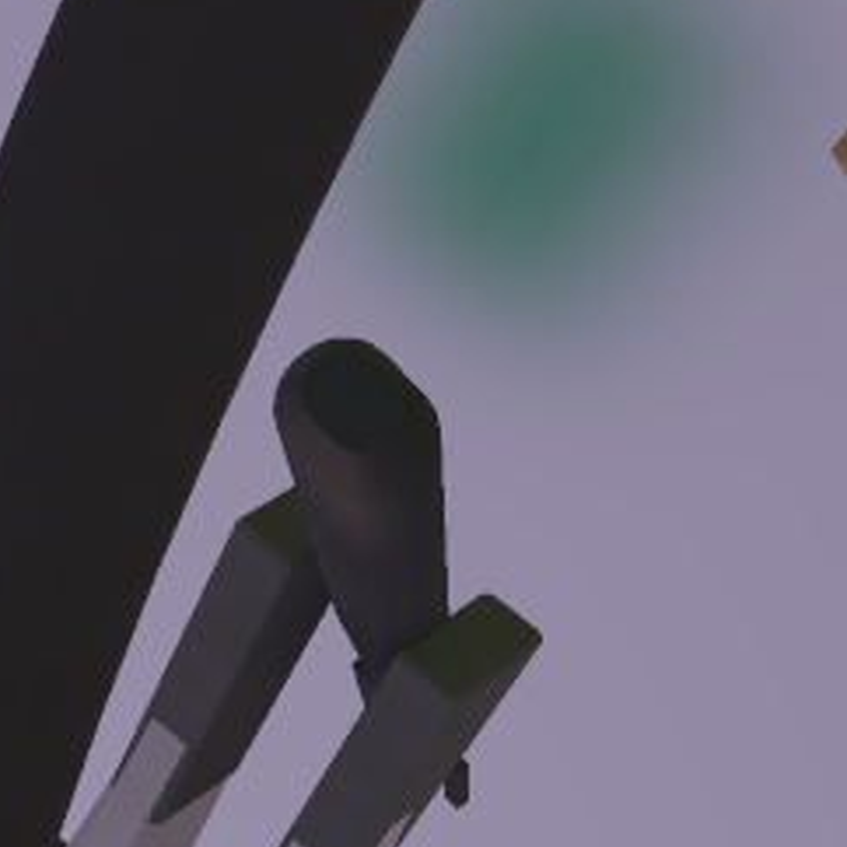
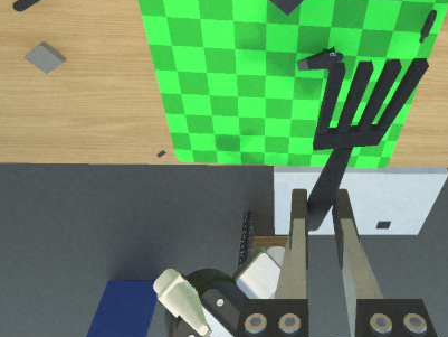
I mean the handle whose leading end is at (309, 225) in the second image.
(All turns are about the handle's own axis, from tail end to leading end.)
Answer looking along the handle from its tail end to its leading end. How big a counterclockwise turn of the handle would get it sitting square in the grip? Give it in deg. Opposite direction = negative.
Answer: -6
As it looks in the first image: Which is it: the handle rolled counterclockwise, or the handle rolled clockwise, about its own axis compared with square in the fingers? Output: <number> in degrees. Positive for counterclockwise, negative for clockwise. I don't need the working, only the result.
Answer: -6
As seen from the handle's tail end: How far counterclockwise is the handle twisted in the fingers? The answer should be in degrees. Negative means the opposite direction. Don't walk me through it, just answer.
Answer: 6
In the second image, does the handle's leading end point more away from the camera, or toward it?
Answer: away
